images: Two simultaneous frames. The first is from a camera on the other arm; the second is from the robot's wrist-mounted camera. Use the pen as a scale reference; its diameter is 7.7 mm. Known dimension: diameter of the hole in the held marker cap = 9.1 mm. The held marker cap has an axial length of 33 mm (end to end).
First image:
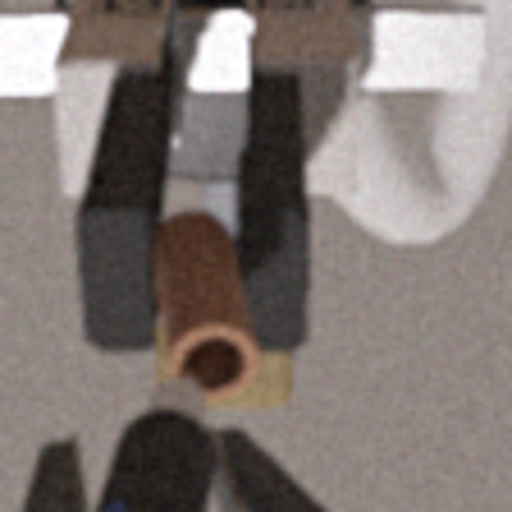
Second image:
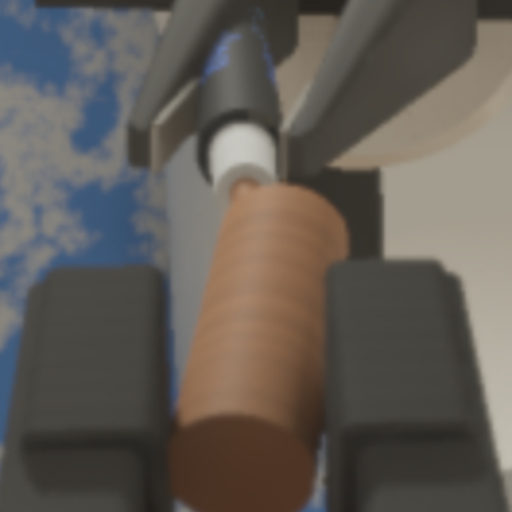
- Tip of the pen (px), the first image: [184, 376]
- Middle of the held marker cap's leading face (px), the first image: [213, 364]
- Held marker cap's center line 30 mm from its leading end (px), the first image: [193, 254]
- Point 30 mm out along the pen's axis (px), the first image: [200, 308]
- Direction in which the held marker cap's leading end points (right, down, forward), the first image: [0.00, 0.56, -0.83]
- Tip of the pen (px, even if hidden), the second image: [248, 222]
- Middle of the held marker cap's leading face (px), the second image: [284, 236]
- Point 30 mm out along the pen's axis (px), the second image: [258, 334]
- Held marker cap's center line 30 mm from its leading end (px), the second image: [244, 445]
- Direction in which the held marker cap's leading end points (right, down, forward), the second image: [0.12, -0.50, 0.85]
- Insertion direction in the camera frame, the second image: [-0.03, -0.25, 0.97]
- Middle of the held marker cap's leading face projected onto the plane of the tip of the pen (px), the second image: [279, 203]
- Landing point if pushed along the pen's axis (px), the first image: [209, 391]

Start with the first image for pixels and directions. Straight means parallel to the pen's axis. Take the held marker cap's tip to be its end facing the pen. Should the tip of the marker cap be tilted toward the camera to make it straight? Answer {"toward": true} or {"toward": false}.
{"toward": true}

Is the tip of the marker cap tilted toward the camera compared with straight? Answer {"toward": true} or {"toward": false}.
{"toward": false}

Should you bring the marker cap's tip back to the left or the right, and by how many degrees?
The left, 12°
